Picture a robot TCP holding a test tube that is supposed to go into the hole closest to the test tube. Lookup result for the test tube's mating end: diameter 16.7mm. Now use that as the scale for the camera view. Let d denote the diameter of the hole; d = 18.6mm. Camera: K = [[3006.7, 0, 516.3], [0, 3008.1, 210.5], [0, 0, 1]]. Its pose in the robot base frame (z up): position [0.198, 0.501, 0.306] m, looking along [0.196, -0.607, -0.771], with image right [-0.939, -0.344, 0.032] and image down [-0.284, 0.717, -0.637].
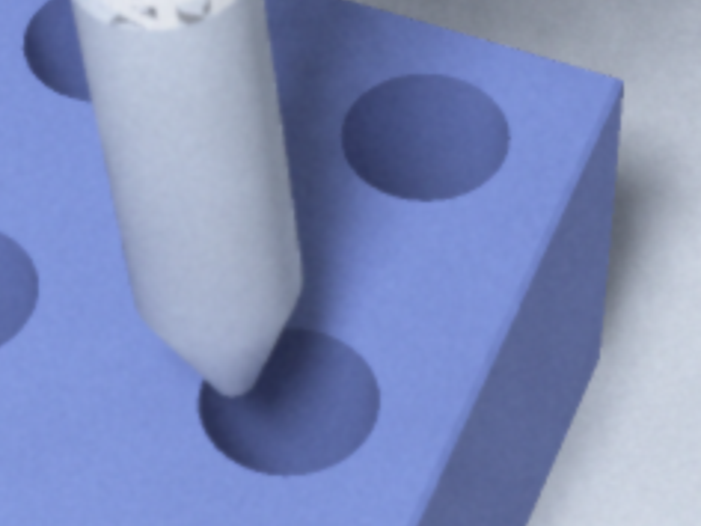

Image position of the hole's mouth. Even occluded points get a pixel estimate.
(289, 400)
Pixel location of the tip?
(234, 380)
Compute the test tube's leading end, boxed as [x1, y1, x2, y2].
[213, 364, 254, 396]
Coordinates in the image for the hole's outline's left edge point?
(197, 406)
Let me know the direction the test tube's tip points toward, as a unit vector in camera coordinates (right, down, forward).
[0.04, 0.68, 0.74]
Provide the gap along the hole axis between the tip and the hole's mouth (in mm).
1.5 mm
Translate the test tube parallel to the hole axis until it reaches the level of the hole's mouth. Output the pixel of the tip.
(234, 388)
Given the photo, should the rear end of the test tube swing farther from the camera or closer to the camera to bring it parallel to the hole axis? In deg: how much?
closer, 3°
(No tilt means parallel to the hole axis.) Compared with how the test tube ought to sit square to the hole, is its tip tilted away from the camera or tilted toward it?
Toward it
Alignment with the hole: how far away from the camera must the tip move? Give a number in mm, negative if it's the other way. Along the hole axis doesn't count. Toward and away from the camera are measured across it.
-1.9
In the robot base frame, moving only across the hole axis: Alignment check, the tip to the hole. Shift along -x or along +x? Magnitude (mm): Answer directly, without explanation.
-x, 5.7 mm
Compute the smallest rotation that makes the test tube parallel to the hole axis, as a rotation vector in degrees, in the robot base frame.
[-1, -5, 0]
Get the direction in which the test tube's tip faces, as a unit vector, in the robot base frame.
[-0.09, 0.02, -1.00]
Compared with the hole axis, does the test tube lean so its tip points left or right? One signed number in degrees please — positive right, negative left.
4
